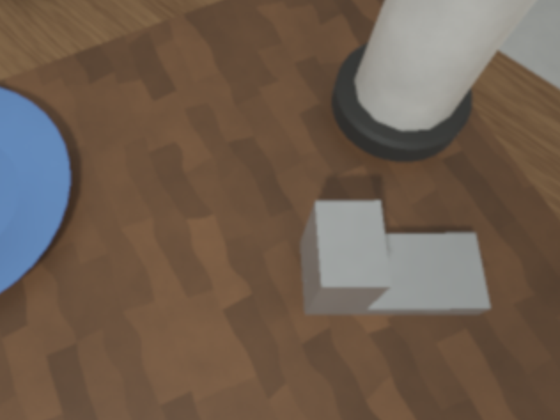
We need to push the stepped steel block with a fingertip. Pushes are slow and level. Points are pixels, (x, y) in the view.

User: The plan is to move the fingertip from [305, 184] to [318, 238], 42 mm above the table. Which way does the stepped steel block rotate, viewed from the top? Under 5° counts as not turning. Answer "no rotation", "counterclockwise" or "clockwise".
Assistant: counterclockwise
